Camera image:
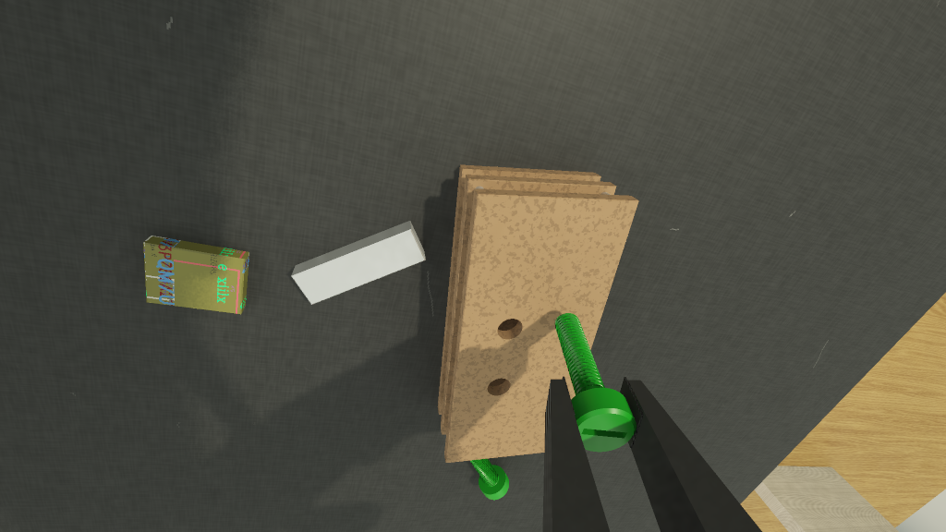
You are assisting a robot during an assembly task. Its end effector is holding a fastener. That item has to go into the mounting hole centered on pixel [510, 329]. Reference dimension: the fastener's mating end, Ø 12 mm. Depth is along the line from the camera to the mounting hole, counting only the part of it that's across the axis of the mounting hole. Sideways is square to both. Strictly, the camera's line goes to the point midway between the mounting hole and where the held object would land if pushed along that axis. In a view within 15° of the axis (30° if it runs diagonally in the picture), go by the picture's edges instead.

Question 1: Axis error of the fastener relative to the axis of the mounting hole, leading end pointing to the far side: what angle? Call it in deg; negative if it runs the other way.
+5
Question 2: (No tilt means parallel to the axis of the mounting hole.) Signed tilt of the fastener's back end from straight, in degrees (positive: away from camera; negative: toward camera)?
-5°
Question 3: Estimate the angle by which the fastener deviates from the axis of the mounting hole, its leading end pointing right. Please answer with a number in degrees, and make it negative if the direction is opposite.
+9
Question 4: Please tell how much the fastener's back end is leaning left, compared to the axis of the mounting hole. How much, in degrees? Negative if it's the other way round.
+9
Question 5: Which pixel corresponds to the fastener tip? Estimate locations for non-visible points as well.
[566, 322]
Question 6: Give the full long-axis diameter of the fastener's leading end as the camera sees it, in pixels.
24
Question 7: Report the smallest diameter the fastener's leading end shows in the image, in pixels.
18
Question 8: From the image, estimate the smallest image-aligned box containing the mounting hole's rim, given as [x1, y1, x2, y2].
[497, 318, 522, 339]
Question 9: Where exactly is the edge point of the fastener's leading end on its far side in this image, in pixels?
[570, 330]
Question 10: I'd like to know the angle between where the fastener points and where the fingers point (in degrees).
0
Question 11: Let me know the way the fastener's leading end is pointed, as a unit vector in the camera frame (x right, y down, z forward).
[0.00, -0.50, 0.87]
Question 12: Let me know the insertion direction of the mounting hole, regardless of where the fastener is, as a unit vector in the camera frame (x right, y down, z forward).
[-0.19, -0.49, 0.85]
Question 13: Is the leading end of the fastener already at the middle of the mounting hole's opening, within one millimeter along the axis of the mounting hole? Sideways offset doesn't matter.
no
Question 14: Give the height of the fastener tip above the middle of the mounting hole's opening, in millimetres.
8.0
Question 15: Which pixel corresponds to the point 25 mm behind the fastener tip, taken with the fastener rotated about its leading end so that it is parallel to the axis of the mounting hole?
[589, 357]
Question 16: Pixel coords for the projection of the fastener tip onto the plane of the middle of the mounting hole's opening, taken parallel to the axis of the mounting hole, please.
[560, 312]
